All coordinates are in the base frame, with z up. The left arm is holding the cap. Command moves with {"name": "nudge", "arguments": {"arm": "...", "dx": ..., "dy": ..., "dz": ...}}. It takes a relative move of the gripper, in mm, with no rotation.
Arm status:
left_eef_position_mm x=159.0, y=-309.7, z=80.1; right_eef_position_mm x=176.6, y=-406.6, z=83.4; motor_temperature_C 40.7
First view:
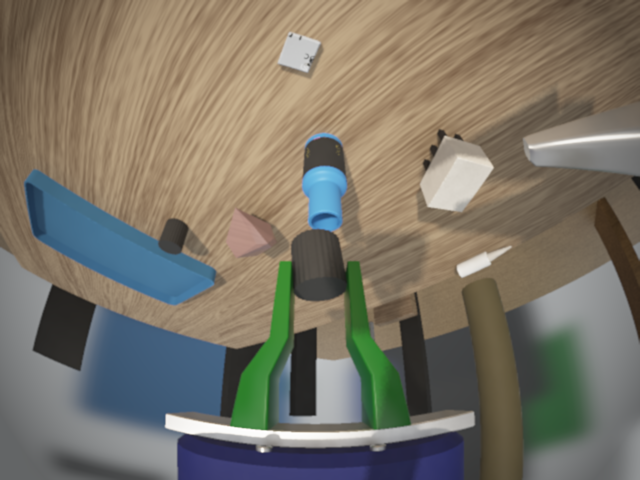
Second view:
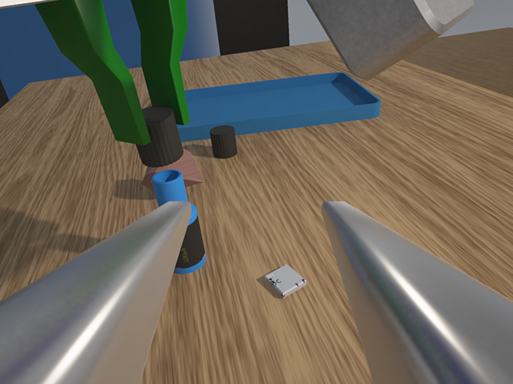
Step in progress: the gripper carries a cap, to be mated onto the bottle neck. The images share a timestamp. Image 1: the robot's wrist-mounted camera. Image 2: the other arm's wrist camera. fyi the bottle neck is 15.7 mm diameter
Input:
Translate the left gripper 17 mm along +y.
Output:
{"name": "nudge", "arguments": {"arm": "left", "dx": 0.0, "dy": 17.0, "dz": 0.0}}
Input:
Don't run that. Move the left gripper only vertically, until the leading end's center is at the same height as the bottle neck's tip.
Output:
{"name": "nudge", "arguments": {"arm": "left", "dx": 0.0, "dy": 0.0, "dz": -8.5}}
